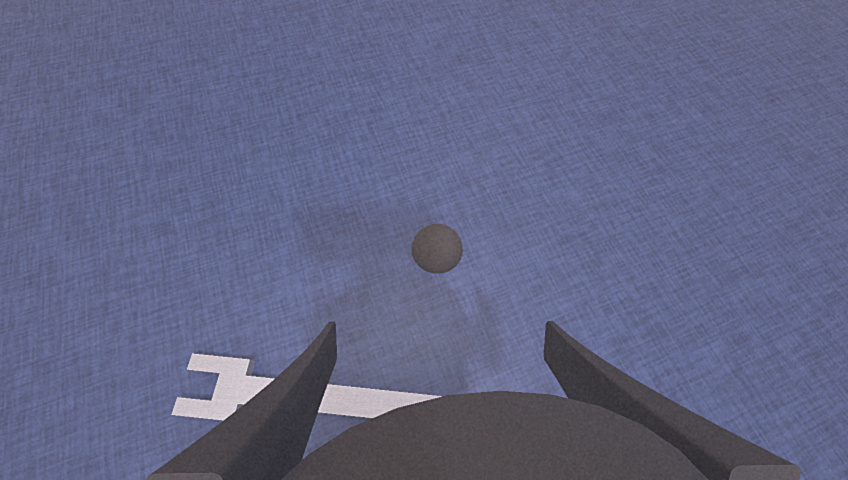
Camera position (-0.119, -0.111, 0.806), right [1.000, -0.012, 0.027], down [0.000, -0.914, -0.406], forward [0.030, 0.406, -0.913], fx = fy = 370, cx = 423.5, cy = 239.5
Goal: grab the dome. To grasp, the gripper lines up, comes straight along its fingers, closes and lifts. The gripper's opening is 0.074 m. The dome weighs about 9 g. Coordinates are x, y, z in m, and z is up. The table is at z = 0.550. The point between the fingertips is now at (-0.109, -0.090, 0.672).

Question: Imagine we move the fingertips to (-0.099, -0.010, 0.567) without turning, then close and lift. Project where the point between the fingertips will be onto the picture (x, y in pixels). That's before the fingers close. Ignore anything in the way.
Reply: (441, 247)

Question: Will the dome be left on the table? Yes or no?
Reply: Yes

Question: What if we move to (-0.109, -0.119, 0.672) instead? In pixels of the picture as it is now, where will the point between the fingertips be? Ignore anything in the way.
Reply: (444, 432)

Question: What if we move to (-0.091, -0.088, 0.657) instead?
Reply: (483, 339)

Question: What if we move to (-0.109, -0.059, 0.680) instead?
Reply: (440, 249)

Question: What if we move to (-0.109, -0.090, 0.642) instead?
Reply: (436, 350)

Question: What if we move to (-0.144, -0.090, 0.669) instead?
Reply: (343, 342)

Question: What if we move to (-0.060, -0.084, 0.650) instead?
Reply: (552, 332)

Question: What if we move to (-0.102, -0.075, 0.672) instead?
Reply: (459, 299)

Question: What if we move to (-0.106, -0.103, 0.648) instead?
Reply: (445, 381)
